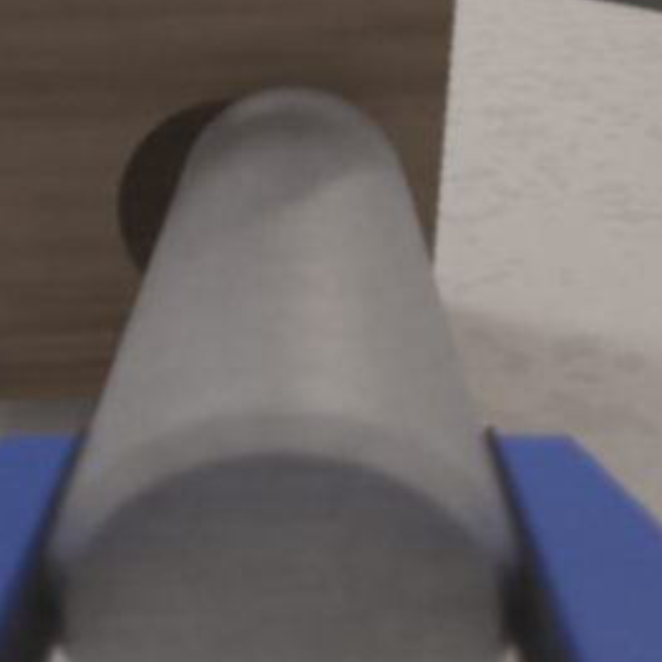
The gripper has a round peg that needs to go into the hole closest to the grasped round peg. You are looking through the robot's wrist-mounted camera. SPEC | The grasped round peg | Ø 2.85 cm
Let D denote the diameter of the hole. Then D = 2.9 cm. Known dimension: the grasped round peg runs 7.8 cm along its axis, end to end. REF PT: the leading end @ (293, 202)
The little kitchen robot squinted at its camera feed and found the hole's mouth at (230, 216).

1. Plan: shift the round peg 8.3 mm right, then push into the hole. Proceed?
No. That move goes the wrong way. Swing the round peg's back end 6.9° right and 2.1° farther from the camera, pivoting on its leading end. Shift the round peg 8.3 mm left. Then push it straight in.
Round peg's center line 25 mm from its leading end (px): (291, 278)
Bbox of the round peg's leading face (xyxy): [195, 99, 391, 293]
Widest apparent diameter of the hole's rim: 223 px
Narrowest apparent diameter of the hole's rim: 217 px
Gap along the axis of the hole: 1.7 mm
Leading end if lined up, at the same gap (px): (231, 221)
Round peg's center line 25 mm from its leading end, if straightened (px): (321, 279)
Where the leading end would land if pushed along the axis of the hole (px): (291, 198)
